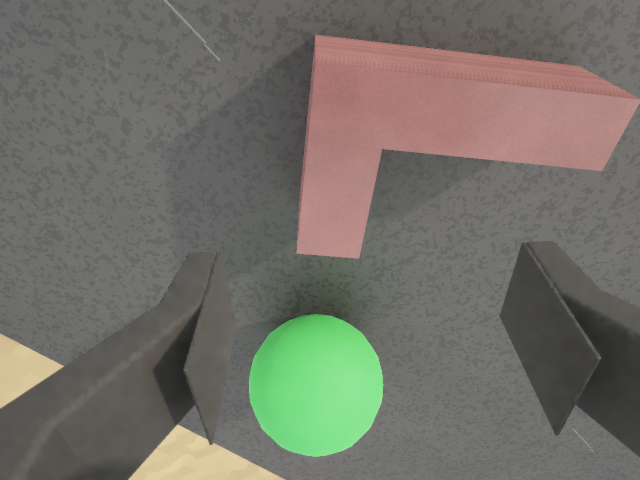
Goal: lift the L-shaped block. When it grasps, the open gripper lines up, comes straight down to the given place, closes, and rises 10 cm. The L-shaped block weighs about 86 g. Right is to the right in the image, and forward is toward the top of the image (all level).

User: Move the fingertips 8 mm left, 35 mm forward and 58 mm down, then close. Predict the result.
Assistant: A finger hits the L-shaped block on the way in.

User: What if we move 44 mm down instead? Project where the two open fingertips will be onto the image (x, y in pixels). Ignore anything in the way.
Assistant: [251, 194] and [458, 187]

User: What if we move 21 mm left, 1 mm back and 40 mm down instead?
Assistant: [183, 202] and [393, 195]

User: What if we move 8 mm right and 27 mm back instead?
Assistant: [270, 364] and [512, 357]

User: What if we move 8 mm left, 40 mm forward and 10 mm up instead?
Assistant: [135, 150] and [543, 136]

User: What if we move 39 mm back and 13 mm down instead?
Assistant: [251, 353] and [461, 347]
